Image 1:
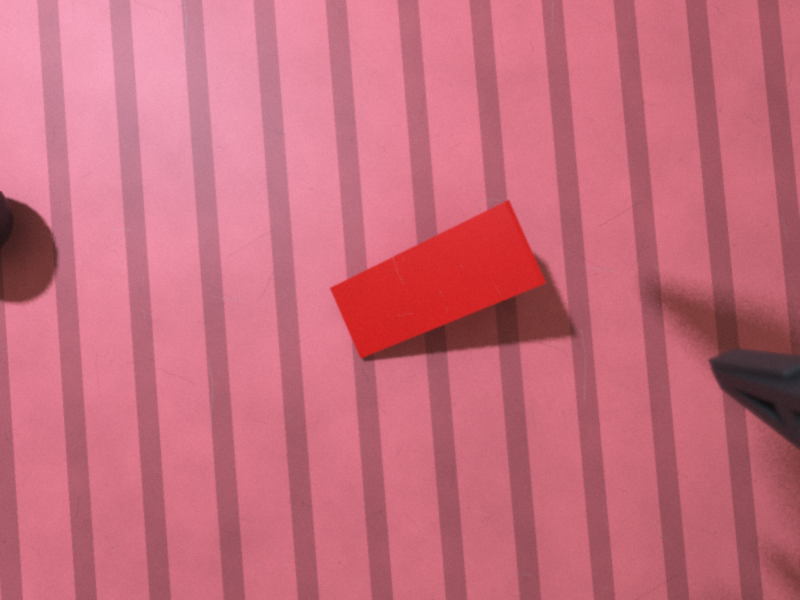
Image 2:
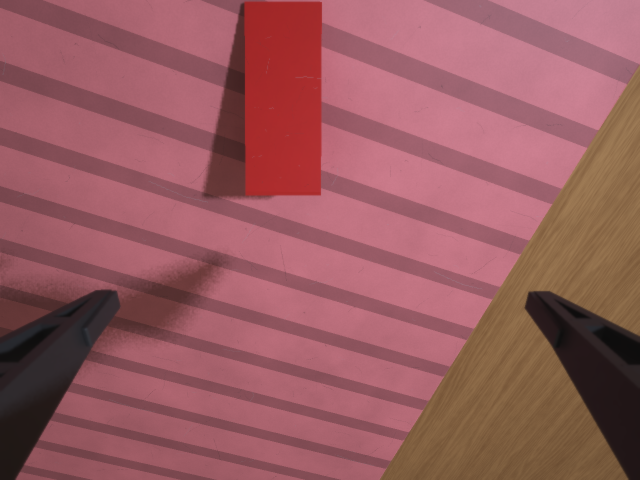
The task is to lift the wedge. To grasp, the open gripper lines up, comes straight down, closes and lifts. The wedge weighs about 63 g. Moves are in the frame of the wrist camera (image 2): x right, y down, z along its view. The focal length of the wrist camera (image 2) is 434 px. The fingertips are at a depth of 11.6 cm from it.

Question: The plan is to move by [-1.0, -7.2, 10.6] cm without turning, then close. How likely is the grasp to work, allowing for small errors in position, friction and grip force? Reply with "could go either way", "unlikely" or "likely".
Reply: likely

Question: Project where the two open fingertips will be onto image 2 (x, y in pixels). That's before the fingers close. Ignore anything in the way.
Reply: [195, 130] and [408, 130]

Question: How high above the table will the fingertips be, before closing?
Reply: 1.9 cm
